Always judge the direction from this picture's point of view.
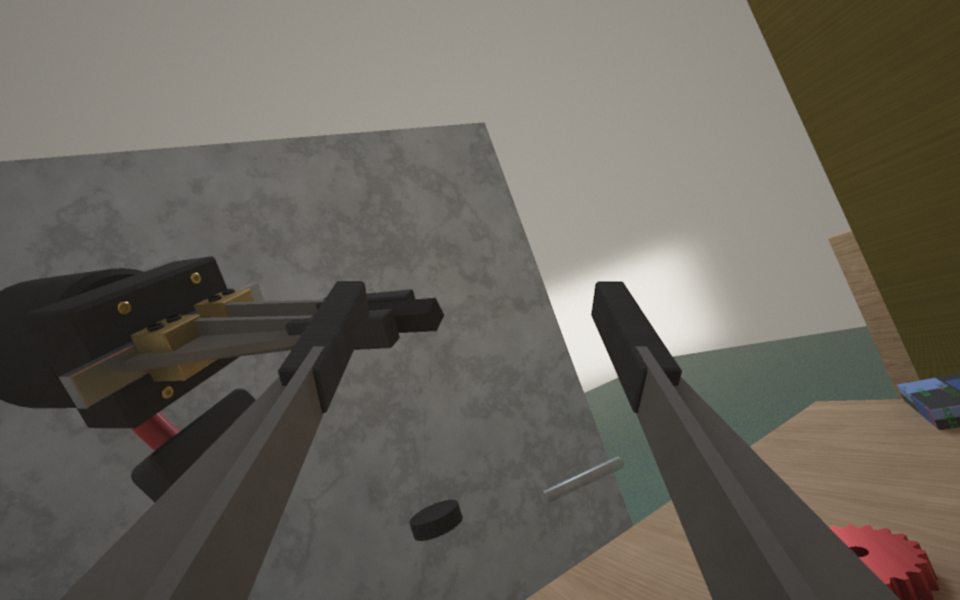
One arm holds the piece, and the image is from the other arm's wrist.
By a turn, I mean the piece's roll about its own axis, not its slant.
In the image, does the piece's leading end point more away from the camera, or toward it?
toward
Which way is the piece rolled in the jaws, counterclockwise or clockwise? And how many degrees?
counterclockwise, 17°
